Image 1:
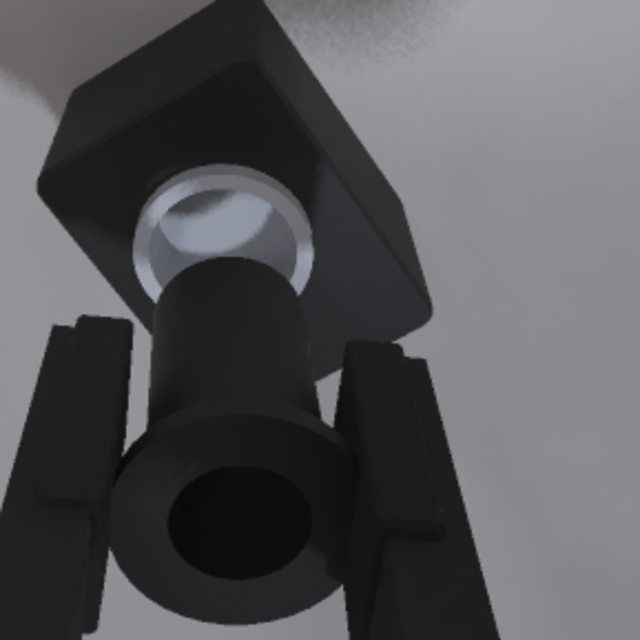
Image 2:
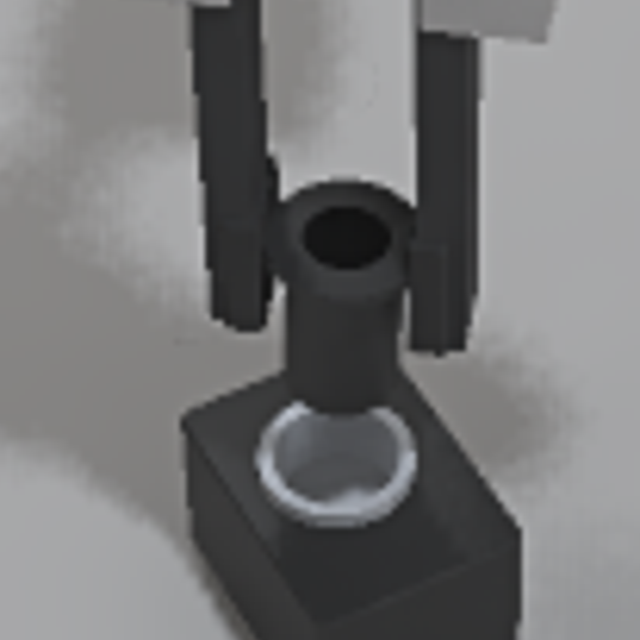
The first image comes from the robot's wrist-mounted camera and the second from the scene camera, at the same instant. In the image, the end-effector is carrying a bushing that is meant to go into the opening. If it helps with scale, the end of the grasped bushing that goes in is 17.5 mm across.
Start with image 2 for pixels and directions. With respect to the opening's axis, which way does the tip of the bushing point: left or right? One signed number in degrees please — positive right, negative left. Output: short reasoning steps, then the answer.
Tip at (341, 372)
20 mm back along its center line: (344, 279)
If it were straight, that would be at (338, 280)
The difference has a component of 6.4 px right
At about 6.88 px/mm, that's 6.4 / 6.88 = 0.9 mm
Its rear end leans asin(0.9 / 20) = 3° that way, so its tip points left
=> -3
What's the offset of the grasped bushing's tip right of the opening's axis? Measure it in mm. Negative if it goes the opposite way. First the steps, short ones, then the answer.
Tip at (341, 372), opening at (336, 454)
Gap along the axis ≈ 16.5 mm
Pushed straight in, it lands at (343, 445)
Its miss has a component of 7.5 px right
Scale that way ≈ 6.56 px/mm
Offset = 7.5 / 6.56 = 1.1 mm
=> 1.1
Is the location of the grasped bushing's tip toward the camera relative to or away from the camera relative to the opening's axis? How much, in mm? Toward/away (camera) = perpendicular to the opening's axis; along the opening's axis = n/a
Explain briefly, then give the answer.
Image 2: tip at (341, 372), opening at (336, 454)
Image 1: tip at (228, 321), opening at (222, 254)
Let g be the gap along the axis, d the offset away from image 2's camera, and s the offset to the right in image 2
s ≈ 1.1 mm
In image 2 it looks 12.1 mm out along the axis: 0.65 g + 0.76 d = 12.1
In image 1 it looks 7.5 mm out along the axis: 0.55 g - 0.82 d - 0.12 s = 7.5
Solving: g = 16.5 mm, d = 1.8 mm
=> 1.8 mm away
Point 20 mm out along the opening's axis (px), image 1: (220, 355)
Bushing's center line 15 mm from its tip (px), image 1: (233, 414)
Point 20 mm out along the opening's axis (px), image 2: (333, 366)
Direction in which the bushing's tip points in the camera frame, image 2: [-0.03, 0.69, 0.72]
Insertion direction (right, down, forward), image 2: [0.02, 0.69, 0.73]
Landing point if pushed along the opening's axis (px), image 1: (229, 242)
